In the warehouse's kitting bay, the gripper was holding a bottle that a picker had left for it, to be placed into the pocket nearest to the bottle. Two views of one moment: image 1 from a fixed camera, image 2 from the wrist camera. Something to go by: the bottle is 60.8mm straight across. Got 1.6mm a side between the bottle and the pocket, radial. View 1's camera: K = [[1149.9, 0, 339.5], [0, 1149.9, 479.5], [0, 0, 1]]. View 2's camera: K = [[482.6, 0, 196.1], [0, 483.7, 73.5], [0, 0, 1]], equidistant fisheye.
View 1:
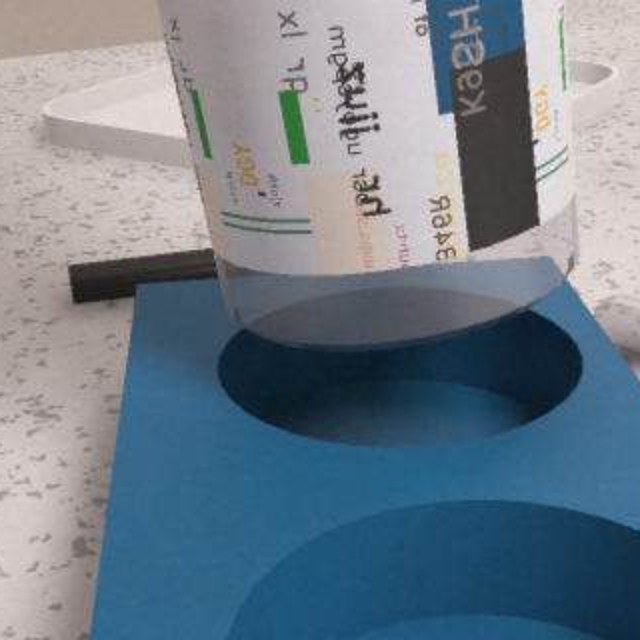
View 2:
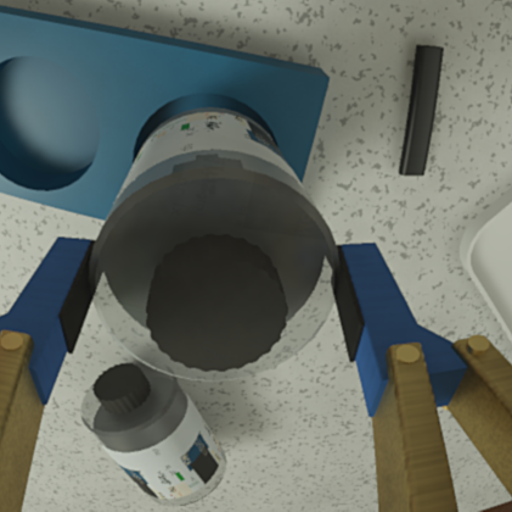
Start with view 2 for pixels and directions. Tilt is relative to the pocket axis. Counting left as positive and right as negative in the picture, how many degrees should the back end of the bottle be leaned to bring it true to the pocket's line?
3°
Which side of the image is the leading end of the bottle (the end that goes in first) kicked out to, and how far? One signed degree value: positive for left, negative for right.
3°
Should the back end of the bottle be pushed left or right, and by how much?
Left, 3°
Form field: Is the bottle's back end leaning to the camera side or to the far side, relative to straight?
The back end leans 7° to the camera side.
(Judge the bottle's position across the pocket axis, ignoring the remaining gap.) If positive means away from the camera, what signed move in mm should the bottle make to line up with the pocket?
-1.0 mm
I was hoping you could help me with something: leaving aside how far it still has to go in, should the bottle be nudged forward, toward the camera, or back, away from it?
forward
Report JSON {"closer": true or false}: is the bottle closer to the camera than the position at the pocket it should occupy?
{"closer": false}
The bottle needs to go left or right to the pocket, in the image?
Left
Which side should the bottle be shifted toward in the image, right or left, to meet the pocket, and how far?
Left, 2.2 mm
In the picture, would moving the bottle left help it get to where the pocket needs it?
Yes
